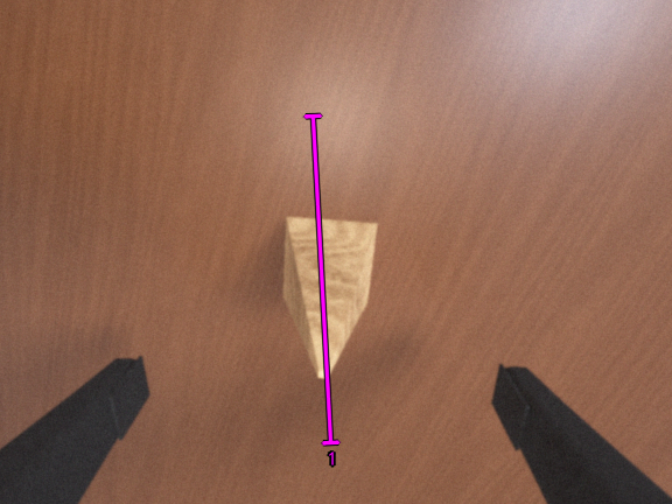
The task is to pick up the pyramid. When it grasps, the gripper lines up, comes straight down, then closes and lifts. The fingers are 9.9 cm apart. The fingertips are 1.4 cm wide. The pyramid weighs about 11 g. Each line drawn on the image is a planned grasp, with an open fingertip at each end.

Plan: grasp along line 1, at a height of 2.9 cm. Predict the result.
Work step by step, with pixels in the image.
Open fingertips: (313, 116) and (330, 442)
Way in: clear.
The fingers overlap it by 2.5 cm from their tips.
Width at the pads: 1.5 cm
Once gripped, the pads press on it about 15° from head-on.
Weight: about 11 g
Center of mass: (327, 281), 0.0 cm horizontally from the middle of where it's gripped
The pads can hold that.
Answer: It's held firmly, and lifts cleanly.
